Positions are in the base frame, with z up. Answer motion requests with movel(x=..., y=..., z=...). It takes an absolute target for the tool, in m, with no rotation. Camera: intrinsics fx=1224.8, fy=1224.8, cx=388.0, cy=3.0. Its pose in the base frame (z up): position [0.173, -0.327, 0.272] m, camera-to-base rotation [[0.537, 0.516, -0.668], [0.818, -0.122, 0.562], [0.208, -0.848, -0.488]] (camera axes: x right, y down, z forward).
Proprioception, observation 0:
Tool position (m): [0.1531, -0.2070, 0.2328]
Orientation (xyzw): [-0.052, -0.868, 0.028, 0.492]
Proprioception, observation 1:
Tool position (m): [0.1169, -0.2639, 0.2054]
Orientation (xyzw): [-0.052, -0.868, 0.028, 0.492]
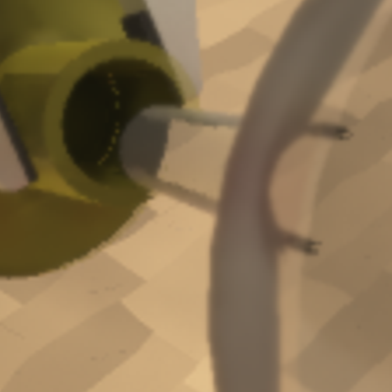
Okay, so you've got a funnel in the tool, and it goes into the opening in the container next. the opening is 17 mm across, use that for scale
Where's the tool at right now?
[0.1169, -0.2639, 0.2054]

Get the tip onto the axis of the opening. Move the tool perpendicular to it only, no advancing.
movel(x=0.1147, y=-0.2676, z=0.2087)
